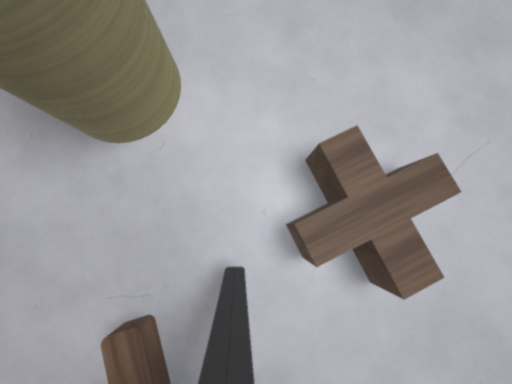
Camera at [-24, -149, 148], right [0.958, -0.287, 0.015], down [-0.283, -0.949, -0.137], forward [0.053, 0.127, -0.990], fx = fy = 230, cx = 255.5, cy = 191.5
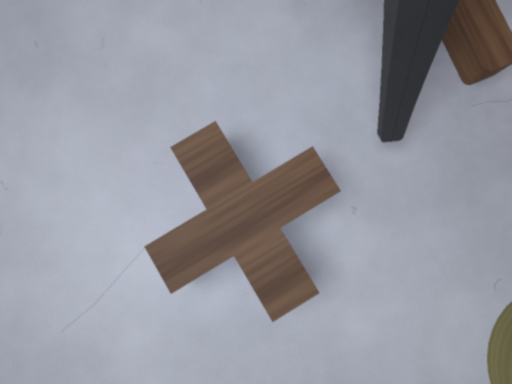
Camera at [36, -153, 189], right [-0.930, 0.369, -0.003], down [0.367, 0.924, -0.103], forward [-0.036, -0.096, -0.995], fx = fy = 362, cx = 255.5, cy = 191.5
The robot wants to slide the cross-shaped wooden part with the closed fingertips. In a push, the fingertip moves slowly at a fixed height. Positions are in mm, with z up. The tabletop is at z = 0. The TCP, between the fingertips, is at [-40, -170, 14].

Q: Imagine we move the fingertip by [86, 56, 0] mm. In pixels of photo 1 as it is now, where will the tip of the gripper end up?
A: [345, 136]

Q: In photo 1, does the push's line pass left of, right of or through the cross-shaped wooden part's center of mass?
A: Left of it

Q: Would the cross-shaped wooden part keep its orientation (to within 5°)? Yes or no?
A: No
